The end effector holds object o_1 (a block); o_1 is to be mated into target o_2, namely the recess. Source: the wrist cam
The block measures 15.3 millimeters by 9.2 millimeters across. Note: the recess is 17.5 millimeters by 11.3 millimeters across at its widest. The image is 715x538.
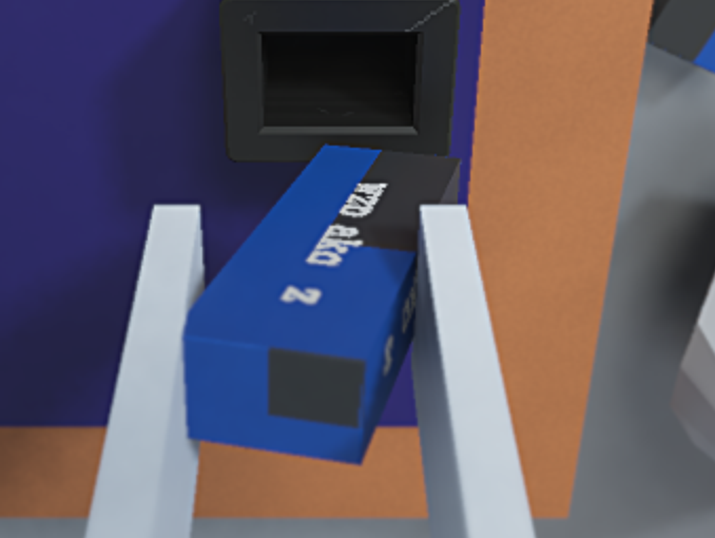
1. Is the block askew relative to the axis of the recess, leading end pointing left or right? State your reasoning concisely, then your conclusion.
Leading end at (390, 189)
30 mm back along its center line: (326, 296)
If it were straight, that would be at (408, 348)
The difference has a component of 76.6 px left
At about 10.96 px/mm, that's 76.6 / 10.96 = 7.0 mm
Its back end leans asin(7.0 / 30) = 13° that way, so its leading end points right
Final answer: right
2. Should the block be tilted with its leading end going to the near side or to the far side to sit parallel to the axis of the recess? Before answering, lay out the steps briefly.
Leading end at (390, 189)
30 mm back along its center line: (326, 296)
If it were straight, that would be at (408, 348)
The difference has a component of 49.5 px to the near side
At about 8.95 px/mm, that's 49.5 / 8.95 = 5.5 mm
Its back end leans asin(5.5 / 30) = 11° that way, so its leading end points to the far side
Final answer: near side
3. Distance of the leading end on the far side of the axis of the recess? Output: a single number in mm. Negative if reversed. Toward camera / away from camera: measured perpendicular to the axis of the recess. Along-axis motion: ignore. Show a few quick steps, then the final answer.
Leading end at (390, 189), recess at (338, 84)
Gap along the axis ≈ 8.6 mm
Pushed straight in, it lands at (386, 154)
Its miss has a component of 74.6 px to the far side
Scale that way ≈ 7.85 px/mm
Offset = 74.6 / 7.85 = 9.5 mm
Final answer: 9.5
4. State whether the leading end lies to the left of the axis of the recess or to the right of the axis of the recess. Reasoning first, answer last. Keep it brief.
Leading end at (390, 189), recess at (338, 84)
Gap along the axis ≈ 8.6 mm
Pushed straight in, it lands at (386, 154)
Its miss has a component of 41.5 px right
Scale that way ≈ 8.63 px/mm
Offset = 41.5 / 8.63 = 4.8 mm
Final answer: right
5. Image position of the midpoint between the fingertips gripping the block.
(310, 287)
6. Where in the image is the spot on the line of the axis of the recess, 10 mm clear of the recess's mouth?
(340, 122)
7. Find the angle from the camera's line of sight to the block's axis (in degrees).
22
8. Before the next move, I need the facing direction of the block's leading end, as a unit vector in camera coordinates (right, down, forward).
[0.25, -0.41, 0.88]
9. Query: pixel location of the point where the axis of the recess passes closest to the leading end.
(340, 116)
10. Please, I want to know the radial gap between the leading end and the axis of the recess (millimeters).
10.7
